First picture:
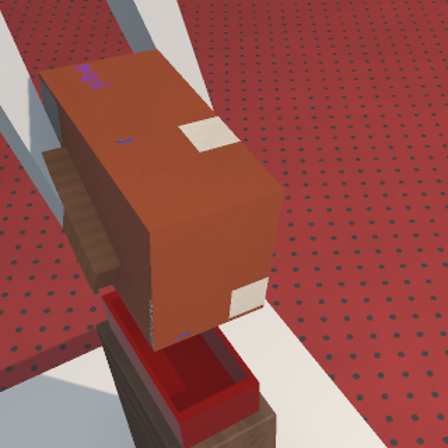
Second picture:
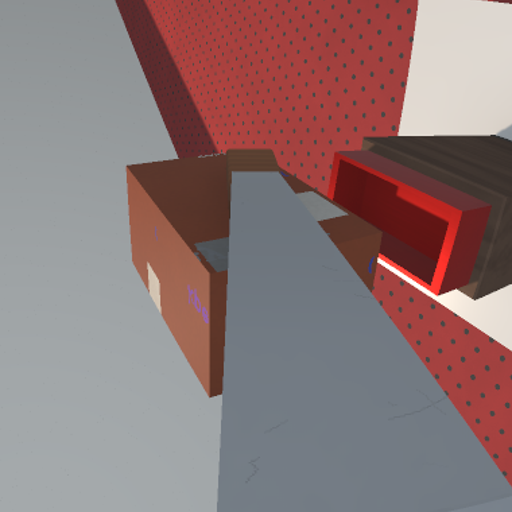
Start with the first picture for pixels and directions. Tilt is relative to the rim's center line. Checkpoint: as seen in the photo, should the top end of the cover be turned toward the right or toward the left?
left
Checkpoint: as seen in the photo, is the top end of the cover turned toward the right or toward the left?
right
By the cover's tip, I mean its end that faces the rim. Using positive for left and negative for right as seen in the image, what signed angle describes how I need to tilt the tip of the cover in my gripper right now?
-6°
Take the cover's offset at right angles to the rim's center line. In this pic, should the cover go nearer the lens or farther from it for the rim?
Nearer
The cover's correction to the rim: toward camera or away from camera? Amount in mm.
Toward camera, 3 mm.
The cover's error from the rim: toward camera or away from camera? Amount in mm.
Away from camera, 3 mm.
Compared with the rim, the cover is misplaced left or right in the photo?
Left
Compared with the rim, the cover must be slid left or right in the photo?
Right
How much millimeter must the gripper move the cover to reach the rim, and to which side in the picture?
1 mm to the right
